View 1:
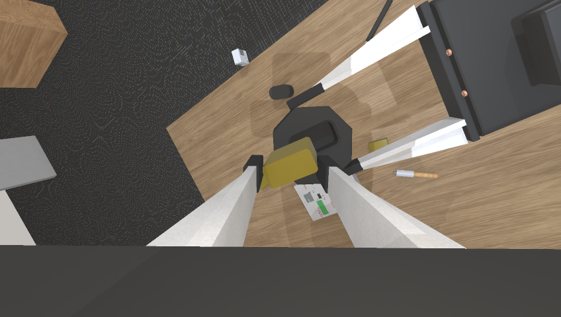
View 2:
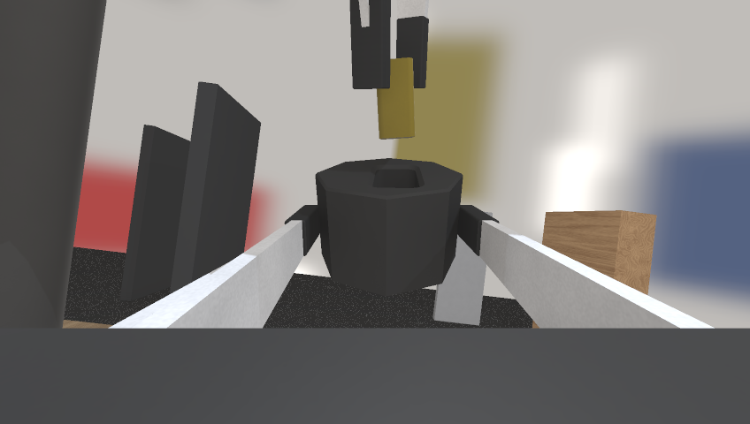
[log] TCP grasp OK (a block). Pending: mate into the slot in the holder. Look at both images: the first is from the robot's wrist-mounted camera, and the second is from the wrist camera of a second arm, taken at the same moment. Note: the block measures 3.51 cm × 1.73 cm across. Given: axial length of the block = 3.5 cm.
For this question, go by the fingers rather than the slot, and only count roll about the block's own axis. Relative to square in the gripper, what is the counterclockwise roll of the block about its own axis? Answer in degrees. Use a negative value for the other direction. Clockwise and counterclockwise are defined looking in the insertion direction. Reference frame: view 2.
26

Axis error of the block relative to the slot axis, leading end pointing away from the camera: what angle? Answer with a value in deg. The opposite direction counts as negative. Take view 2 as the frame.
-9

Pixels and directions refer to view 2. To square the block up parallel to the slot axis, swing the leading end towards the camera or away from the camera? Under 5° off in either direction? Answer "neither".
Away

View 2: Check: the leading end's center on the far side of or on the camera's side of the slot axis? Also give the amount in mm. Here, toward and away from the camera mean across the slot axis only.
21.1 mm to the far side

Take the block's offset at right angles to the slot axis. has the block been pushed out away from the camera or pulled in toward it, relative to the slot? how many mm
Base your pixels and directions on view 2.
pushed out away from the camera, 21.1 mm

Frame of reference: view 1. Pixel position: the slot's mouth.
(314, 141)

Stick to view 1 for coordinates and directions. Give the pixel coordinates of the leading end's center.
(293, 154)

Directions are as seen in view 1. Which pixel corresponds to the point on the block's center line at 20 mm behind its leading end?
(291, 162)

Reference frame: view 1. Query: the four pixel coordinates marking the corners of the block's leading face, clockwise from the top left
(268, 153), (308, 135), (317, 155), (278, 171)

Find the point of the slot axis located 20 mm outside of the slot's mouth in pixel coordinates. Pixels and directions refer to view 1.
(318, 144)

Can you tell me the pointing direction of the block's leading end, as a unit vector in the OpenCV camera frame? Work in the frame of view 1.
[0.12, -0.31, 0.94]

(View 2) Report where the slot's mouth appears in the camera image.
(395, 174)

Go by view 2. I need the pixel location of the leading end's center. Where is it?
(396, 138)

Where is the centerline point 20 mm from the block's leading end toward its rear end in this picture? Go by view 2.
(395, 98)

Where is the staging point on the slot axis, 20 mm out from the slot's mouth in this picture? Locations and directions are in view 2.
(396, 132)

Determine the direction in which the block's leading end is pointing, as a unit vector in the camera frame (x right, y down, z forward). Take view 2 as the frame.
[0.06, 0.98, 0.21]

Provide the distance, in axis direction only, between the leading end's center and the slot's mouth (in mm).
14.3

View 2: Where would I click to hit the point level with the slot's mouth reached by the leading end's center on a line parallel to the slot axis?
(396, 164)

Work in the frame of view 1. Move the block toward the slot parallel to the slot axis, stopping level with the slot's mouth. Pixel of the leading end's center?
(292, 151)
